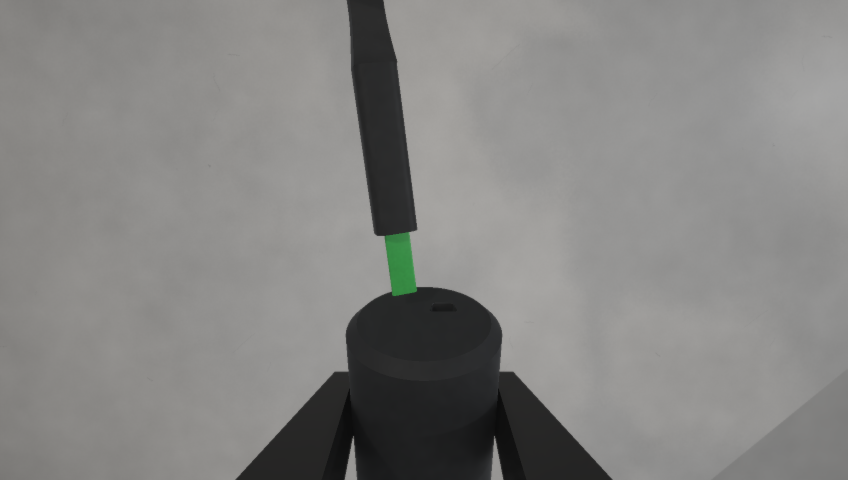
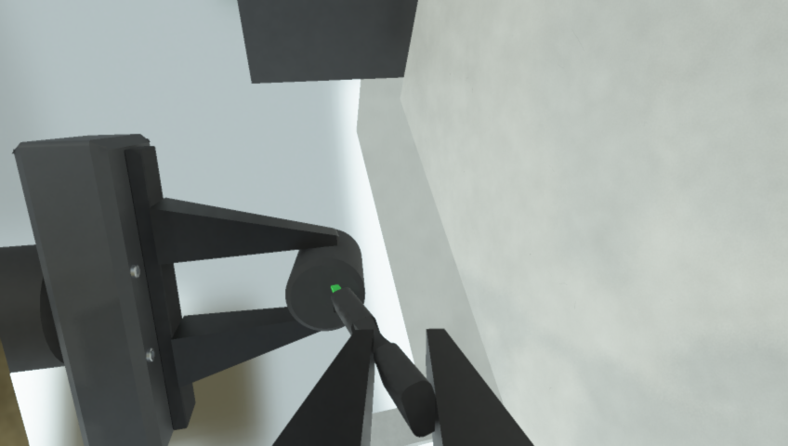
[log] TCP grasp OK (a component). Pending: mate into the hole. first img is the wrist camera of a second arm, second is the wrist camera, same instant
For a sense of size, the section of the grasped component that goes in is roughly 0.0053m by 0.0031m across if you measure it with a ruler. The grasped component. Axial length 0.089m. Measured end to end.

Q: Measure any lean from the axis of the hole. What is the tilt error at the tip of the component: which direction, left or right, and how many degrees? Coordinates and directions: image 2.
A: Left, 12°

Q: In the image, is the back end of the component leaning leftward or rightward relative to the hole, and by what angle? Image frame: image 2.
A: Rightward, 12°

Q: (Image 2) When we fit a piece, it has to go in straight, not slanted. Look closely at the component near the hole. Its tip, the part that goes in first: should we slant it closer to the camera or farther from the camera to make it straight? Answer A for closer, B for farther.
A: A

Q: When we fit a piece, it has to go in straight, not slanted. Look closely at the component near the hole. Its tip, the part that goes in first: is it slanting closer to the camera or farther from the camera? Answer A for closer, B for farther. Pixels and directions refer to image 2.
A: B

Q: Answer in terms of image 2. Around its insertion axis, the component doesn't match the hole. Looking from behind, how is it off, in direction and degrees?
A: Counter-clockwise by 15°

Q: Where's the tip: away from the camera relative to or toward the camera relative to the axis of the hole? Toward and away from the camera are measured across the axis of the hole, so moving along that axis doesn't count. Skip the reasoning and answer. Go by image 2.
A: toward
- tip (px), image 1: (403, 292)
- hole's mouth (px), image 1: (443, 307)
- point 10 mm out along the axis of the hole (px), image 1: (443, 265)
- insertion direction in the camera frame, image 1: [0.00, 0.92, 0.39]
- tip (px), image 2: (336, 290)
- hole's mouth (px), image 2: (337, 306)
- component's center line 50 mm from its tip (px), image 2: (370, 337)
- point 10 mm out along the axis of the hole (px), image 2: (337, 317)
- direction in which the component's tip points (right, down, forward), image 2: [-0.32, -0.11, 0.94]
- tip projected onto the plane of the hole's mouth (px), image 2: (336, 286)
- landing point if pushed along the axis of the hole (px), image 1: (403, 307)

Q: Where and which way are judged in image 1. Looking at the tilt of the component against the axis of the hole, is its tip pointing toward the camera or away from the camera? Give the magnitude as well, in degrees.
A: toward, 13°

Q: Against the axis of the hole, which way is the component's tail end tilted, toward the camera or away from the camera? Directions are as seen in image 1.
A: away

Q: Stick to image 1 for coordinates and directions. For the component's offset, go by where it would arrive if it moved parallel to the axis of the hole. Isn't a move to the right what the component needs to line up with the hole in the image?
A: Yes

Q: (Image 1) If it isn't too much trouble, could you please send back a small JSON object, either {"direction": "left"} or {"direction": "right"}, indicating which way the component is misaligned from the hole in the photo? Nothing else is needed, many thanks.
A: {"direction": "left"}
